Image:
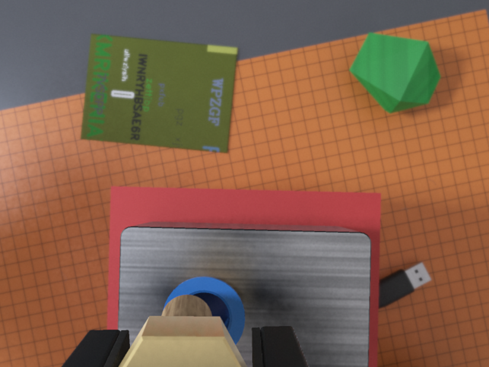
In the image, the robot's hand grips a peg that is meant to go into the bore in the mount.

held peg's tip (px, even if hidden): (186, 319)
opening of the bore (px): (203, 318)
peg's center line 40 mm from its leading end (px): (184, 354)
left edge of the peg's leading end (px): (166, 319)
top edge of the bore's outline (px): (203, 292)
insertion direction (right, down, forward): [0.00, 0.01, 1.00]
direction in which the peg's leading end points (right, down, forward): [-0.08, 0.02, 1.00]
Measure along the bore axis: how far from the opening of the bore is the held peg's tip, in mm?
Unclear when looking along the axis: roughly 0 to 14 mm. A side view would settle it.
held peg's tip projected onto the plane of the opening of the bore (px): (188, 316)
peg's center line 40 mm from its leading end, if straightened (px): (170, 355)
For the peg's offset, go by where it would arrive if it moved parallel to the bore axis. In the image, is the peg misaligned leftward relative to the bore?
Yes
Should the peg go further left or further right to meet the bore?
right
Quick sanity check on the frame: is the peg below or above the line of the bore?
Above
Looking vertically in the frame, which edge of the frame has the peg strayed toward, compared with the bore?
The top edge
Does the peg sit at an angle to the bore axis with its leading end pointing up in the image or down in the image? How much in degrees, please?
0°
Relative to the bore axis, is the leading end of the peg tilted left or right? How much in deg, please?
left, 5°
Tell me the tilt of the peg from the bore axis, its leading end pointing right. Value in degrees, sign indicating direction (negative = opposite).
-5
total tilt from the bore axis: 5°
